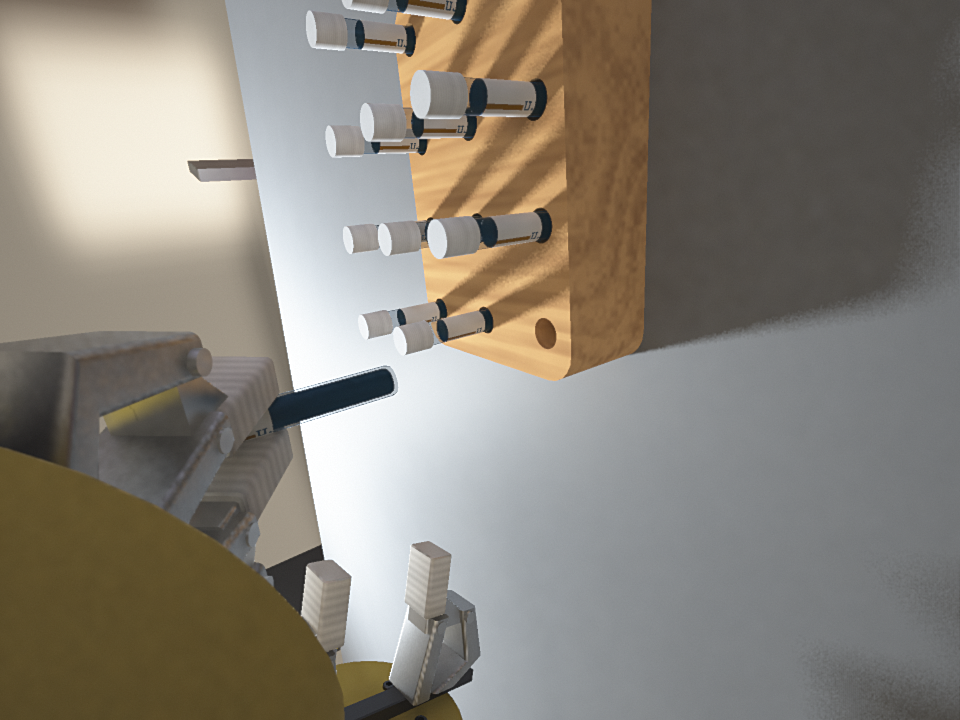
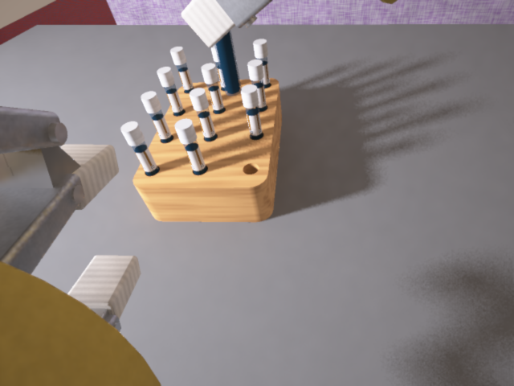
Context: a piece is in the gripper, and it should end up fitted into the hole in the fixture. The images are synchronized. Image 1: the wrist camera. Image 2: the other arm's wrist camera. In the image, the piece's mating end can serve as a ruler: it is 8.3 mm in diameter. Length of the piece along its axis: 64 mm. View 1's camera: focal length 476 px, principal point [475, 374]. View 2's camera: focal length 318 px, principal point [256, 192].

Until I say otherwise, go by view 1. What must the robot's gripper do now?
Shift the piece 0.7 mm toward the viewer. Then slide it straight in.
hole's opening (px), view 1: [545, 333]
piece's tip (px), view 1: [391, 379]
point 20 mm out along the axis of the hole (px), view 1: [495, 348]
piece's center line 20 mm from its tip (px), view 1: [316, 401]
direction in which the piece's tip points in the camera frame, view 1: [0.82, -0.26, 0.51]
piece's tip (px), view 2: [233, 91]
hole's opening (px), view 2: [250, 168]
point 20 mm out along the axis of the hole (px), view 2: [245, 143]
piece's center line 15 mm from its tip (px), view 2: [227, 62]
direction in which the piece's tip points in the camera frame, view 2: [0.13, 0.67, 0.73]
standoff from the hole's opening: 53.8 mm
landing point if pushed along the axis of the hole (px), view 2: [249, 169]
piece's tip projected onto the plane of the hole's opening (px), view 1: [544, 335]
